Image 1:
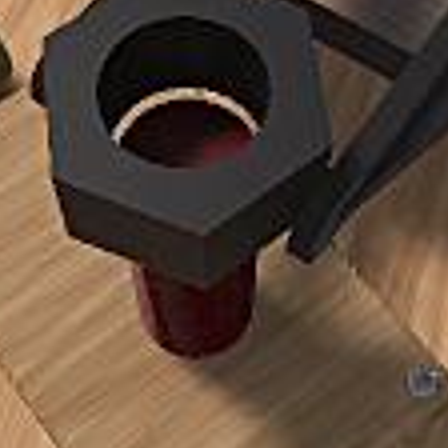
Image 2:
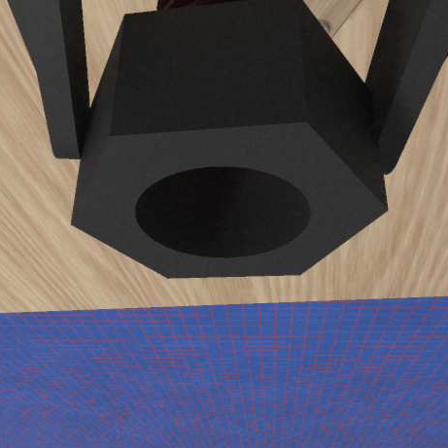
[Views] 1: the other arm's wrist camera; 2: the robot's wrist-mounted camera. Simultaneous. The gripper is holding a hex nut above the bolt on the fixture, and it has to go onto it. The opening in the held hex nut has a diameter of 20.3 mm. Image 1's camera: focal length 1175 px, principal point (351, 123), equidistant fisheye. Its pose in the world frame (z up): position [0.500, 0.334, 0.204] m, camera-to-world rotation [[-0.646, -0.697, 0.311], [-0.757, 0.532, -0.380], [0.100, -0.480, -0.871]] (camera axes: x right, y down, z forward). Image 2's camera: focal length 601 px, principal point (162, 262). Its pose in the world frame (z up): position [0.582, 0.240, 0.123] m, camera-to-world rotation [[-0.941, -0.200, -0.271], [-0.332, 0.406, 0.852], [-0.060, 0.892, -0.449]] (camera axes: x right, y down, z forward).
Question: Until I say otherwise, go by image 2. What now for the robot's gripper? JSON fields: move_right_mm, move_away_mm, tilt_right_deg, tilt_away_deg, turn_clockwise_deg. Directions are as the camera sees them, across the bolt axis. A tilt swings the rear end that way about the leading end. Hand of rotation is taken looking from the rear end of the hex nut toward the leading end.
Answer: {"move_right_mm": 0.0, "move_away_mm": -0.1, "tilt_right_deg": 0, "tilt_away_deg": 0, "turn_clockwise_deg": 0}
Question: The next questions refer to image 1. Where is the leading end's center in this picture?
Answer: (186, 156)
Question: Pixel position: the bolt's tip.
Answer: (187, 160)
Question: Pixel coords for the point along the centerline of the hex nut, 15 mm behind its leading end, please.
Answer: (183, 98)
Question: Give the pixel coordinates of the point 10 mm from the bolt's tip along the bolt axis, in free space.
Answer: (185, 123)
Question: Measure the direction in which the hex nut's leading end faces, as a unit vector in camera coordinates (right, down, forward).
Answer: [-0.10, 0.48, 0.87]
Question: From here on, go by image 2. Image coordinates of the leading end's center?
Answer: (223, 105)
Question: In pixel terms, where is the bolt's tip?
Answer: (223, 96)
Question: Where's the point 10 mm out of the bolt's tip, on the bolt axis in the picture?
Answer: (222, 159)
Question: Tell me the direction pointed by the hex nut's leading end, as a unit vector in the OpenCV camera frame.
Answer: [0.06, -0.89, 0.45]
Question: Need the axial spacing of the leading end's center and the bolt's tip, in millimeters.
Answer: 1.3 mm
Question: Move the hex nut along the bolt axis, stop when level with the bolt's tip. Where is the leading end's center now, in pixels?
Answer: (223, 97)
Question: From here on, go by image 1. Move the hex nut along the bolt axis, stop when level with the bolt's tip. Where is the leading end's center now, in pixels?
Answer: (187, 161)
